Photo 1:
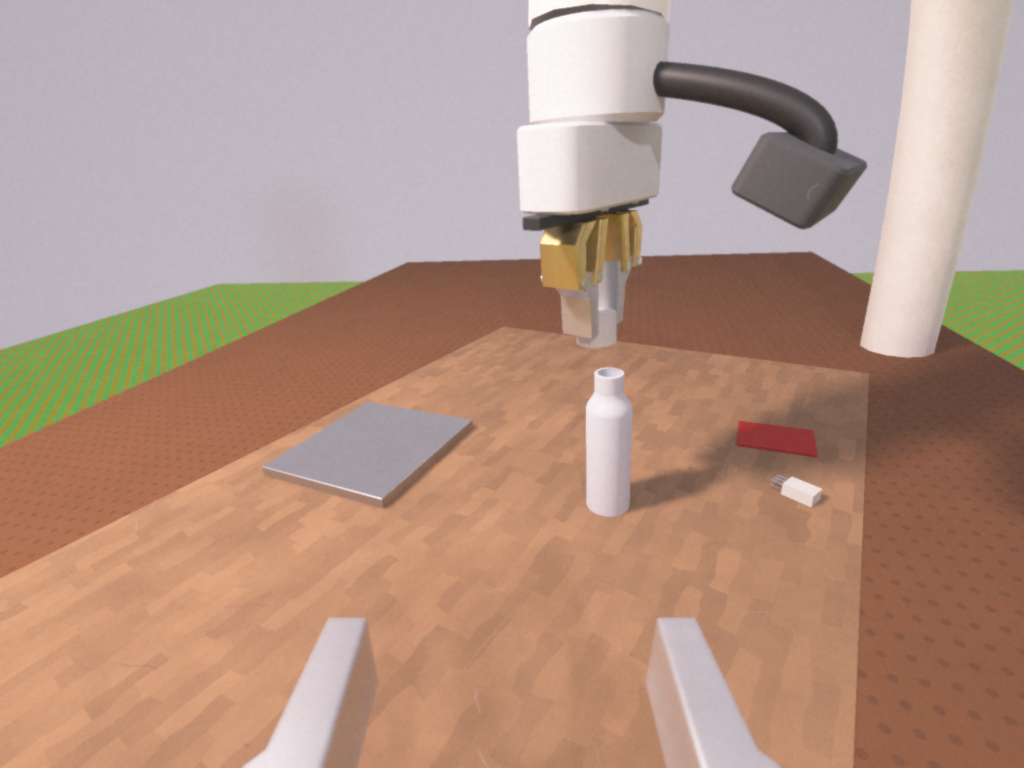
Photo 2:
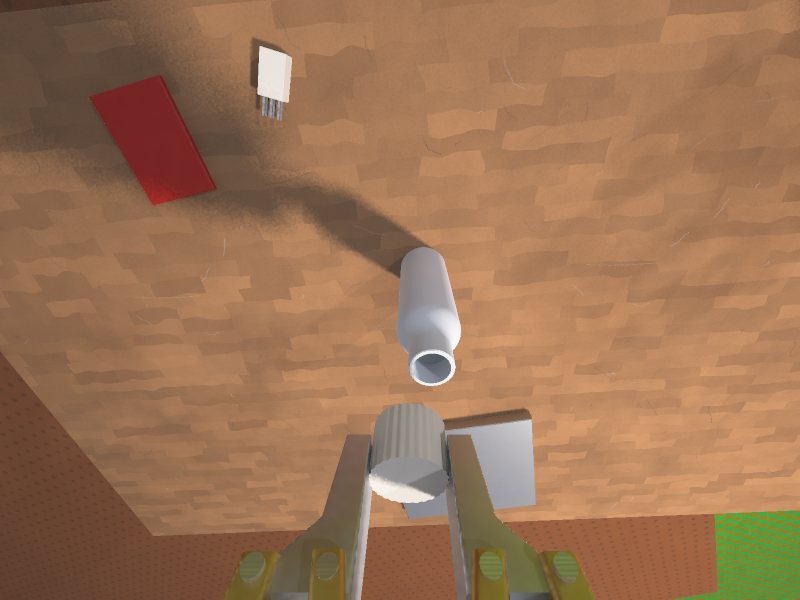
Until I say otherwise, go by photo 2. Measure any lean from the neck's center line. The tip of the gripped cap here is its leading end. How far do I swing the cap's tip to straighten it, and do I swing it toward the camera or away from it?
2.3°, away from the camera
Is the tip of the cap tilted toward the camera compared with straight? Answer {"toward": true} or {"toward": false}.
{"toward": true}
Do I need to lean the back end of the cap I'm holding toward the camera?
Yes.
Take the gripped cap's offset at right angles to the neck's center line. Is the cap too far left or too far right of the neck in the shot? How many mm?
Left, 8.5 mm
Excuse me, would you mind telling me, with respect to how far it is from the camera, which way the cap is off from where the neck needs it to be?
Too far from the camera
